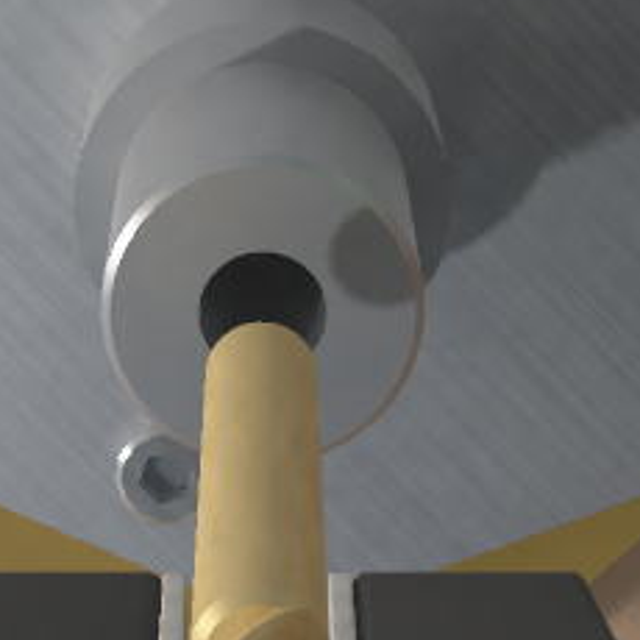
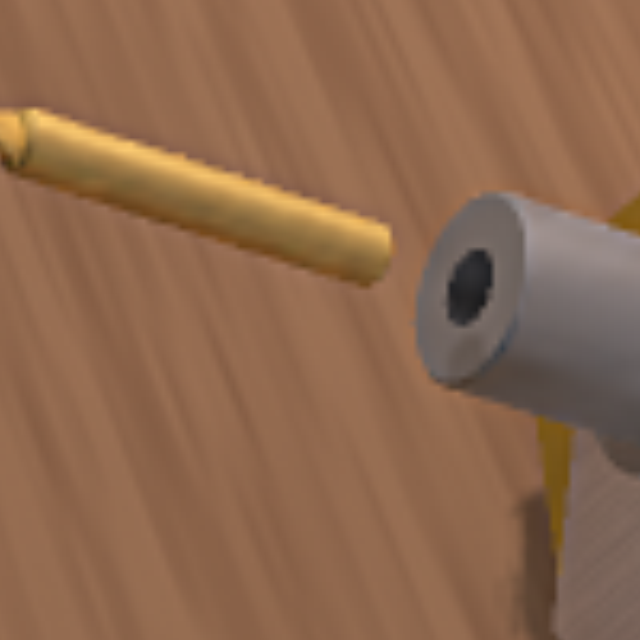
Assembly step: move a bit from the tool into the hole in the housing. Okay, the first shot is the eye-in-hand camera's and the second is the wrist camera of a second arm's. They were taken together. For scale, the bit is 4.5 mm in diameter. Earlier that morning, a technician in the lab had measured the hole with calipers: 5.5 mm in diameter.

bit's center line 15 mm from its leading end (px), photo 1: (260, 507)
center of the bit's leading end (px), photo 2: (377, 257)
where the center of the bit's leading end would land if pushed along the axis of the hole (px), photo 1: (261, 314)
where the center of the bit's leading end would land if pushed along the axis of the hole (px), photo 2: (469, 286)
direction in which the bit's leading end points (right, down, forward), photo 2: [0.82, 0.30, 0.48]

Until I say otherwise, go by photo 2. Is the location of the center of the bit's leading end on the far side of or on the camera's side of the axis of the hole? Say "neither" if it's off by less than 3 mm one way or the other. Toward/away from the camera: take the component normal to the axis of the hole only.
neither
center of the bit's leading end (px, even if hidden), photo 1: (261, 372)
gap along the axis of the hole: 8 mm

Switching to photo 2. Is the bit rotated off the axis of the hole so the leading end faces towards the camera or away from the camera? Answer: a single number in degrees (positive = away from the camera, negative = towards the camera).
0.0
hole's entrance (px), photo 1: (262, 313)

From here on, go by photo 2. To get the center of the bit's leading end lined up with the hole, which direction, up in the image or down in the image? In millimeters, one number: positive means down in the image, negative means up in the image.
0
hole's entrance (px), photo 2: (469, 287)
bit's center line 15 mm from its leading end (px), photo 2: (188, 196)

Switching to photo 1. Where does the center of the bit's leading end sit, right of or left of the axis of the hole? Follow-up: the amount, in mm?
0 mm
